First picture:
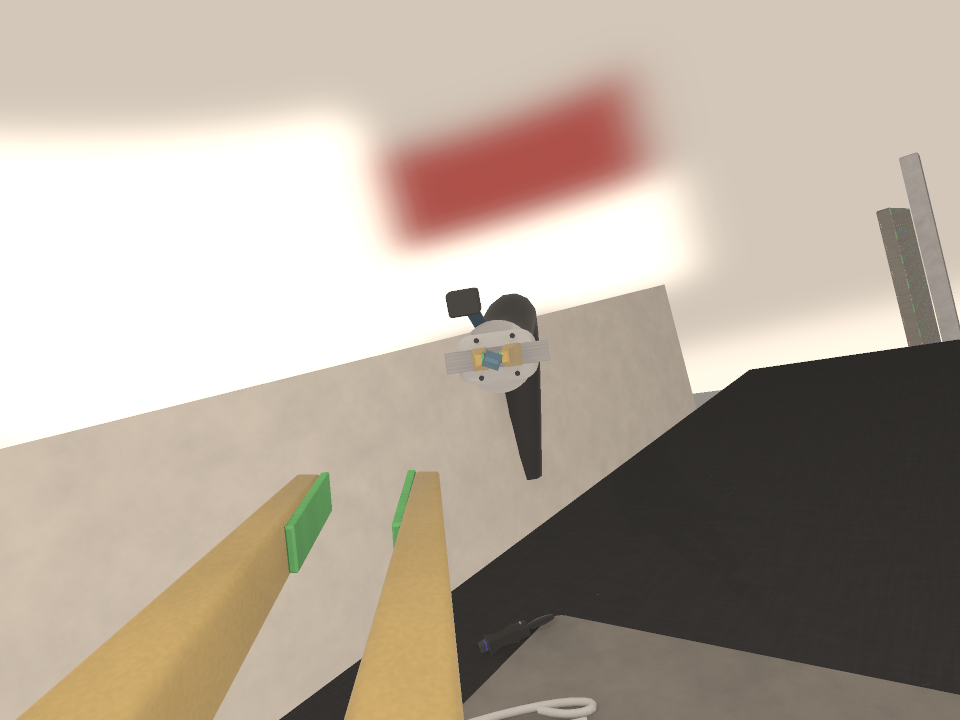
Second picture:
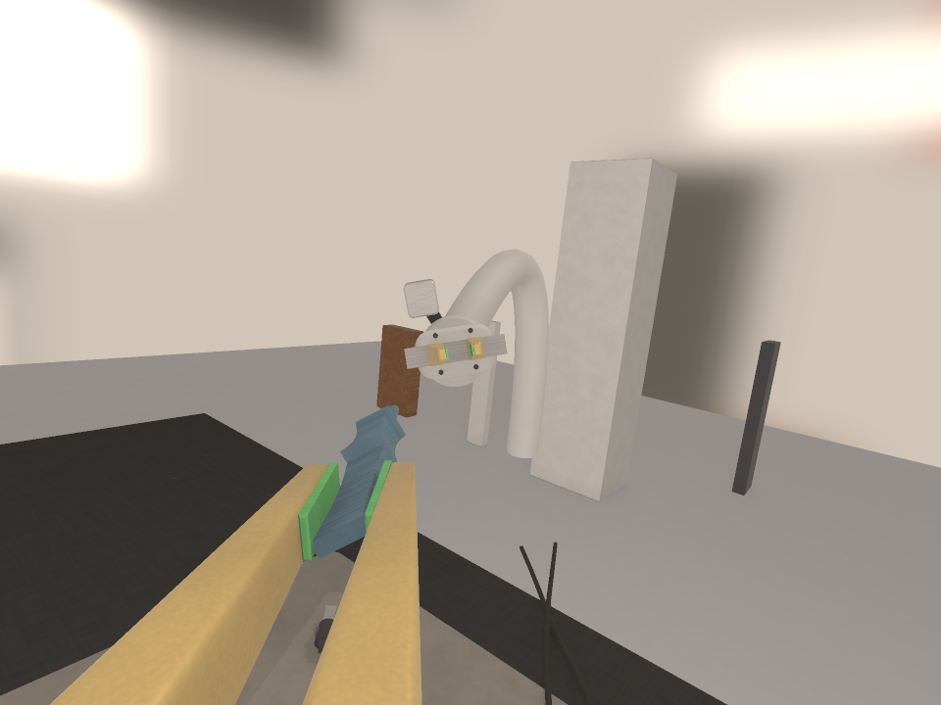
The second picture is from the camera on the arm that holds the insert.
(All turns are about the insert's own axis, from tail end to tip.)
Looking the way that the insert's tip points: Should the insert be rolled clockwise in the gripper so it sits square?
yes
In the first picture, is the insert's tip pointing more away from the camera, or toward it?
toward
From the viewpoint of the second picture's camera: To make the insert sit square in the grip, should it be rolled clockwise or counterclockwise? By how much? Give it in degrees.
clockwise, 26.0°
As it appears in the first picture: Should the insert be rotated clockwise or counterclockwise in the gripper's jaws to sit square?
counterclockwise
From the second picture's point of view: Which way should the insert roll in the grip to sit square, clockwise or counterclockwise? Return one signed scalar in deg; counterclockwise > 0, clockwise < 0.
-26.0
